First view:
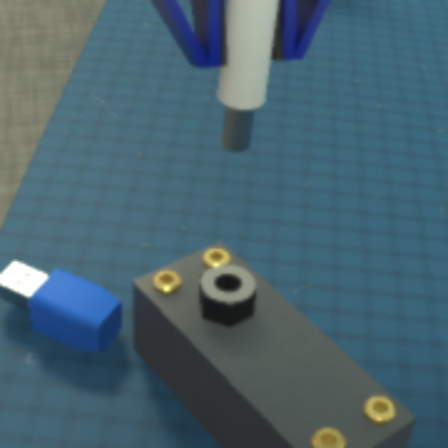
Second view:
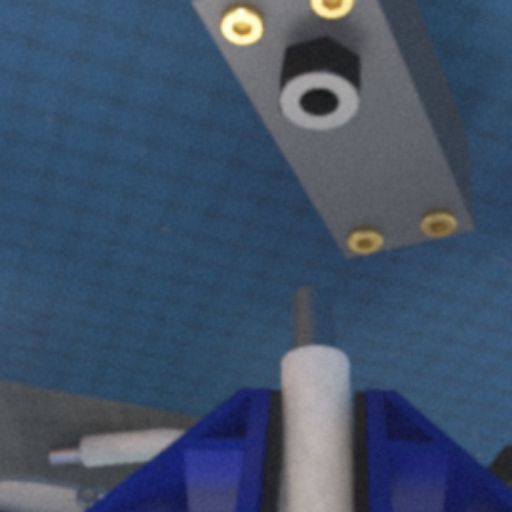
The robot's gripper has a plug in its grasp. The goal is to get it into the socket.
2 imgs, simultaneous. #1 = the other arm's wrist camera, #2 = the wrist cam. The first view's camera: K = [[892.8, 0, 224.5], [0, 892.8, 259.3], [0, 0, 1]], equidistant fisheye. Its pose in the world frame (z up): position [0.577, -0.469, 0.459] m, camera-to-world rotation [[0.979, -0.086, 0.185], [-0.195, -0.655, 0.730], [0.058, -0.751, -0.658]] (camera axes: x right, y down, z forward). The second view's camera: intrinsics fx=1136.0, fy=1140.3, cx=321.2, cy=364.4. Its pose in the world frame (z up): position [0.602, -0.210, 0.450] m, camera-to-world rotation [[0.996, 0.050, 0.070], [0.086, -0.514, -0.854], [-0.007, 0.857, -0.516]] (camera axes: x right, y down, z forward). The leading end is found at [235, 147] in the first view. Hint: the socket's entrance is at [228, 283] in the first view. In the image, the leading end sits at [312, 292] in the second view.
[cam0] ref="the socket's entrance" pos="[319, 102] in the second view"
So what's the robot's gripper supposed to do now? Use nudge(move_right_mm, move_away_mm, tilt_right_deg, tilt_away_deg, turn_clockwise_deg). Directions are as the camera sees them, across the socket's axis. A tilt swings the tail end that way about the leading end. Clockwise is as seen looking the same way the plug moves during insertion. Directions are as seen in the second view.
nudge(0.6, 0.6, -2, 0, 0)
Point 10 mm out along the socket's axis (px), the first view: [231, 247]
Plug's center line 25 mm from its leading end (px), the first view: [249, 28]
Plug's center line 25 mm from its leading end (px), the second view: [317, 463]
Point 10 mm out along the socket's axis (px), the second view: [318, 153]
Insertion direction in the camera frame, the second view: [0.01, -0.86, 0.52]
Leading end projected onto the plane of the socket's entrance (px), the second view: [315, 99]
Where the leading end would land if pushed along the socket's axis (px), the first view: [224, 281]
